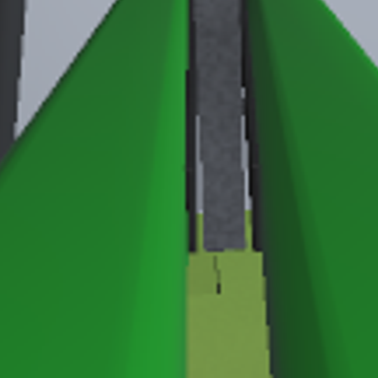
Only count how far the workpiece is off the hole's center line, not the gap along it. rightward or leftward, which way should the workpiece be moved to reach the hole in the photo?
leftward
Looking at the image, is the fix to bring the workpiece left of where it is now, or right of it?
The fix is to bring it left.
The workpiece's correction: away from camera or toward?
Toward the camera.
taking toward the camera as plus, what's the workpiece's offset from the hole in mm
-1.1 mm
